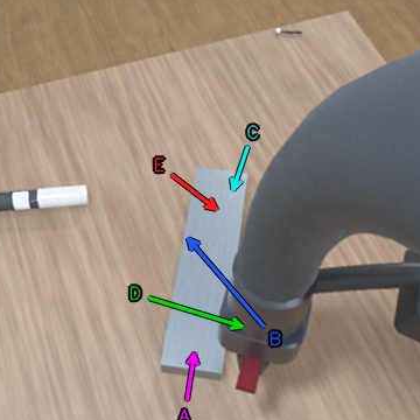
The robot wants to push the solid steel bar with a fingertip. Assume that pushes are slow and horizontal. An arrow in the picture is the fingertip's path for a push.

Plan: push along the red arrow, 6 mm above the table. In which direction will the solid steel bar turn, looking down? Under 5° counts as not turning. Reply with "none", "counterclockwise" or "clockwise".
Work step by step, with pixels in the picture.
The push goes from (172, 175) to (215, 208).
In the picture, it goes mostly right.
The center of mass is at (207, 265).
The push's line passes above the center of mass.
Pushing right, above the center of mass, turns it clockwise.
Answer: clockwise
